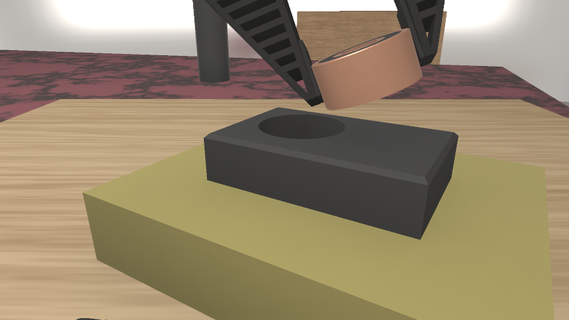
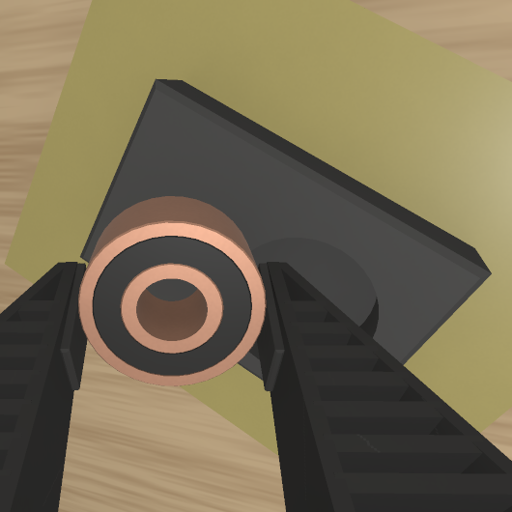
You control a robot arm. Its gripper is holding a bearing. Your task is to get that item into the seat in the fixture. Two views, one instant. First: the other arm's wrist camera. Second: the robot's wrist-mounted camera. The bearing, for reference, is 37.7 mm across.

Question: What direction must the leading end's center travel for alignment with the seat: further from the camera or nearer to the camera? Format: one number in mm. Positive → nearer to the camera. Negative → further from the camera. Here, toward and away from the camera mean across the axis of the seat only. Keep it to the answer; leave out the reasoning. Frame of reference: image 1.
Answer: -10.5

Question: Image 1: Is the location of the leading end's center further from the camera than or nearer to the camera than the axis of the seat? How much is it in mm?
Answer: nearer, 10.5 mm

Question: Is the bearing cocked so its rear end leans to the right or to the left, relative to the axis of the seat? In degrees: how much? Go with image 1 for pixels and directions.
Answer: left, 22 degrees

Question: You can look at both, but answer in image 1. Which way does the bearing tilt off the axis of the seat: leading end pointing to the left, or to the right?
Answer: right
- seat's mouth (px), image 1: (301, 125)
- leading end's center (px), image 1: (372, 90)
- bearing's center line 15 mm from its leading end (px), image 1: (360, 53)
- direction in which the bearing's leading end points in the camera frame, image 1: [0.36, 0.89, 0.26]
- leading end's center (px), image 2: (171, 274)
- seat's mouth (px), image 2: (297, 309)
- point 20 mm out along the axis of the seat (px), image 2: (285, 346)
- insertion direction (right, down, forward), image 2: [0.38, -0.32, 0.87]
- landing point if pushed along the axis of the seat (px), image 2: (196, 251)
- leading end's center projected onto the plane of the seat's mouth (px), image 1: (368, 135)

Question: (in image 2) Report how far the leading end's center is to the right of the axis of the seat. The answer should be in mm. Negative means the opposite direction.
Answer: -27.5

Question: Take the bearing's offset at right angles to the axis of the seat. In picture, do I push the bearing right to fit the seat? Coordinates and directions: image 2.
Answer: Yes
